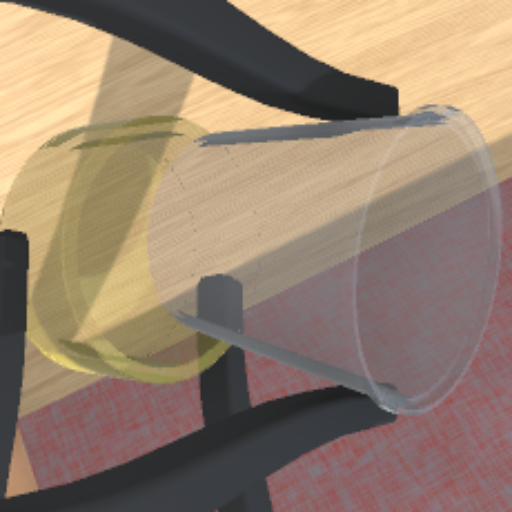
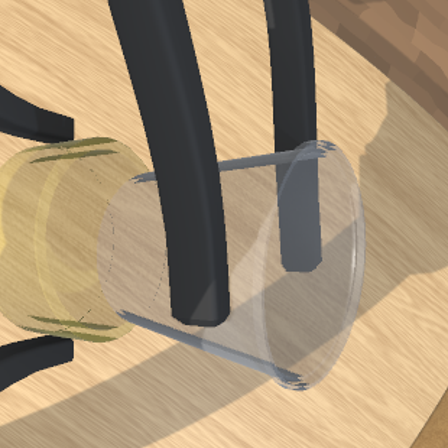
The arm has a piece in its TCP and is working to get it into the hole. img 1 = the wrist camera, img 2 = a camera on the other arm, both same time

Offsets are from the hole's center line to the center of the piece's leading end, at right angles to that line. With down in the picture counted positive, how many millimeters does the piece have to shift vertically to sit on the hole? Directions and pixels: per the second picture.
-2 mm
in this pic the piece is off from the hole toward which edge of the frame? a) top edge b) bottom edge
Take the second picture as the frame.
b
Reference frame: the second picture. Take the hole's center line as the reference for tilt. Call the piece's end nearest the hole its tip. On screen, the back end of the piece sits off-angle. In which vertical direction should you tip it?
Up
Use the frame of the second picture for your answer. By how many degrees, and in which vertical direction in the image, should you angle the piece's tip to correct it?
3.9° down
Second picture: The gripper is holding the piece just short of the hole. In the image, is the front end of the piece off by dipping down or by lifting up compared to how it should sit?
up
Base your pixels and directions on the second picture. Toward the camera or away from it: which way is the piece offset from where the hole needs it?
Away
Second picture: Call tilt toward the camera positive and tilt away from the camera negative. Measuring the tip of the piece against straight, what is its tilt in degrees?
-5.8°
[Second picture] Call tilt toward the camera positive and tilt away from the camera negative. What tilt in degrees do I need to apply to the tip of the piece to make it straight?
+5.8°
